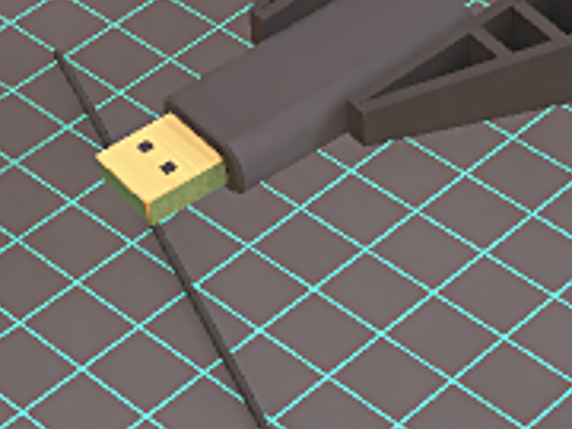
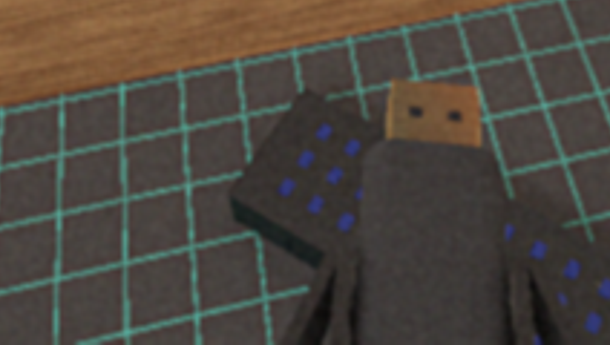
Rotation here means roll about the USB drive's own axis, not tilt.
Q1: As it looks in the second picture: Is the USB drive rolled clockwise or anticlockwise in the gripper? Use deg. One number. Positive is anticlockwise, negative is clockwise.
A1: -7
